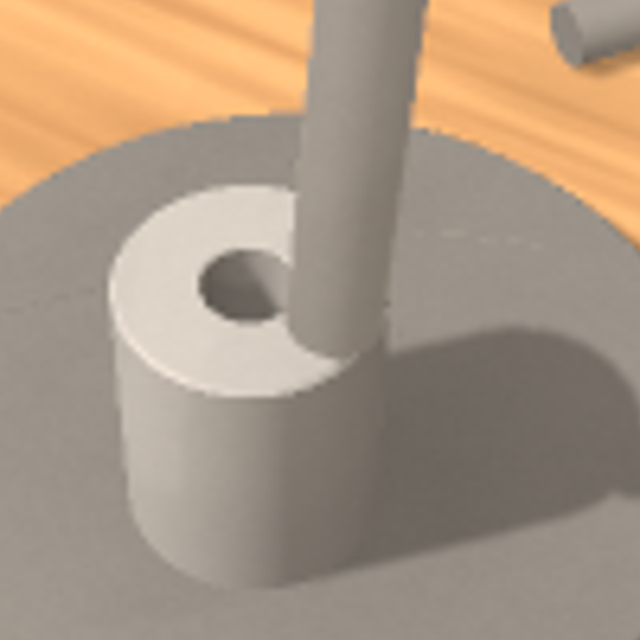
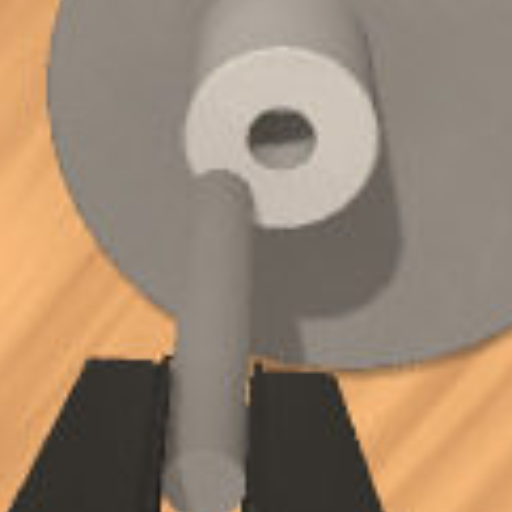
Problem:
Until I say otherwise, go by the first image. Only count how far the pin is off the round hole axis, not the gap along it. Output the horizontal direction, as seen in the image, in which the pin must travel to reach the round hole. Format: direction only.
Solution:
left

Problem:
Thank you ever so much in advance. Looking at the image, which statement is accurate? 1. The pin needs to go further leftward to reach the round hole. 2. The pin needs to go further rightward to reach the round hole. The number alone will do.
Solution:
1

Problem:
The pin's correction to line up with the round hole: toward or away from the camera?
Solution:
Away

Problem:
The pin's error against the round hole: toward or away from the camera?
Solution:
Toward

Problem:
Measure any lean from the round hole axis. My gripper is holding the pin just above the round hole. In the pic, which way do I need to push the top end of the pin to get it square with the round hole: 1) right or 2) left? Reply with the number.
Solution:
2

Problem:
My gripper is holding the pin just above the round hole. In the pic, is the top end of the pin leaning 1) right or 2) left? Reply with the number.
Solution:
1

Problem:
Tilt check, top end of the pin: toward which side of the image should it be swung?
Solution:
Left
